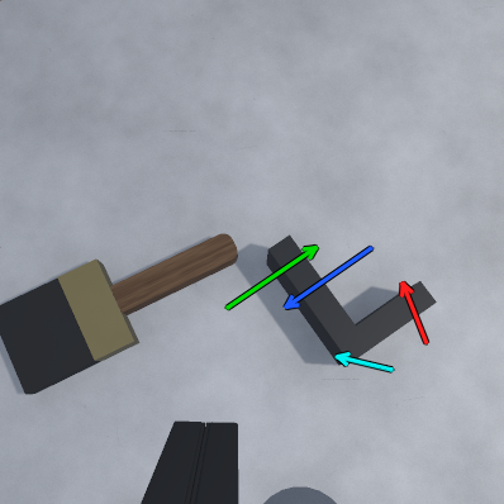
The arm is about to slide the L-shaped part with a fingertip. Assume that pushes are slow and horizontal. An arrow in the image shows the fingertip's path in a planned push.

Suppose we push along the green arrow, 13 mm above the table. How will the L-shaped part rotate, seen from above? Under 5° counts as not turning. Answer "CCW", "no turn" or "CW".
CW

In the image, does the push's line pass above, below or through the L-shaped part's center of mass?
Above it

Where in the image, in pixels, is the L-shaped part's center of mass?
(341, 308)

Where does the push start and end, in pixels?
From (227, 307) to (315, 247)
